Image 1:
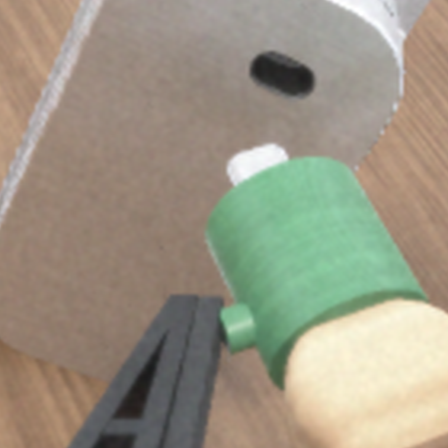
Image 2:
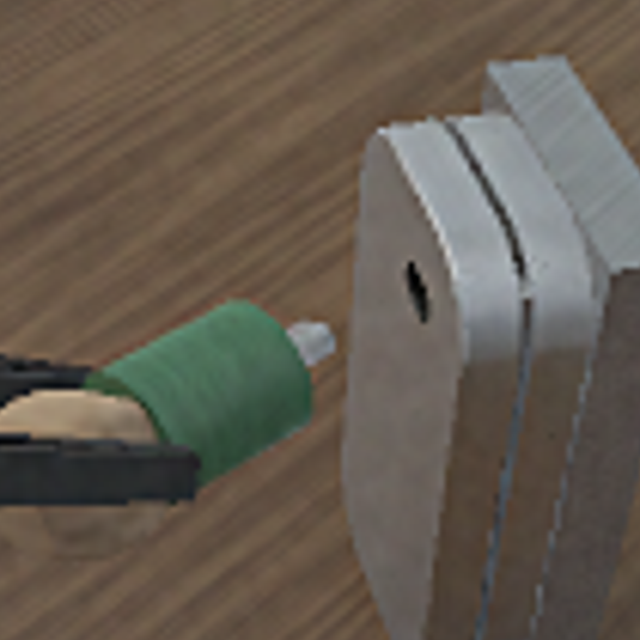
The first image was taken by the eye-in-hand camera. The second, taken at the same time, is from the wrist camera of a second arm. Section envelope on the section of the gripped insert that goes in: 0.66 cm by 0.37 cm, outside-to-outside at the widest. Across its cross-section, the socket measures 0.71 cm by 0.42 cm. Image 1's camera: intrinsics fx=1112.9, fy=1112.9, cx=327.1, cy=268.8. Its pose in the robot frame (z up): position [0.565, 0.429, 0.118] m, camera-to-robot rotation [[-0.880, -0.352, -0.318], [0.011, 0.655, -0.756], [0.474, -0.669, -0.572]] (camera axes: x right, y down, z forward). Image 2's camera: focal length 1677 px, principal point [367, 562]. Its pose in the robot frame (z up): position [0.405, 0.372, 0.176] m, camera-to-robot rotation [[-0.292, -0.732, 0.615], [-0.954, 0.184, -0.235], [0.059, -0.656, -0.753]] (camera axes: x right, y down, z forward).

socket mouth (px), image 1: [282, 76]
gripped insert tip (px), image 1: [254, 160]
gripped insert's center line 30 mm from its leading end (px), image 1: [370, 378]
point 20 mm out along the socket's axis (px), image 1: [278, 180]
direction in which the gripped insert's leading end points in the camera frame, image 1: [-0.40, -0.74, 0.54]
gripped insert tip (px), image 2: [317, 336]
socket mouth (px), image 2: [417, 292]
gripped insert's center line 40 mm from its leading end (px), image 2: [13, 507]
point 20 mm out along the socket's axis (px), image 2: [238, 319]
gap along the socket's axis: 11.0 mm
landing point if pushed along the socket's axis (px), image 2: [412, 321]
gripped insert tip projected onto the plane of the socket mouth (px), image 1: [258, 105]
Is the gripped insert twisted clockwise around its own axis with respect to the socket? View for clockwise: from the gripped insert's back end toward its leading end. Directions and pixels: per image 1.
no
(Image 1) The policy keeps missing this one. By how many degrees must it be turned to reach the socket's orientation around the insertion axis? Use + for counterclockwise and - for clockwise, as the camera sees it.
-29.9°
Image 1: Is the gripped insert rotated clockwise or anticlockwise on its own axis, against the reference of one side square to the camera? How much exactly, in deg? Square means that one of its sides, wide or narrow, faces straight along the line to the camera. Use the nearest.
clockwise, 16.7°
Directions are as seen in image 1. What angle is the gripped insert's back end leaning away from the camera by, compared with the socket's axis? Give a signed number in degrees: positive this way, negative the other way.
10.9
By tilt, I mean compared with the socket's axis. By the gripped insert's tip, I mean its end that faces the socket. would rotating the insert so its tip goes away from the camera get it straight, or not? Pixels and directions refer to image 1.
yes
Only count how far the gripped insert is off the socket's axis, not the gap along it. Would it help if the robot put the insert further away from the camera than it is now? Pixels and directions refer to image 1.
No
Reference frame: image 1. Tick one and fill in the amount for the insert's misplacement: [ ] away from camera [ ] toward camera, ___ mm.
Away from camera, 4.1 mm
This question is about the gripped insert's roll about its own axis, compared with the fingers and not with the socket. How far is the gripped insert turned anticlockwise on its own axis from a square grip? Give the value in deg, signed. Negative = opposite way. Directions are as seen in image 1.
-2.2
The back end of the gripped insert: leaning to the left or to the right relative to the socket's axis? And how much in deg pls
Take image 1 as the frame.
right, 23.8°
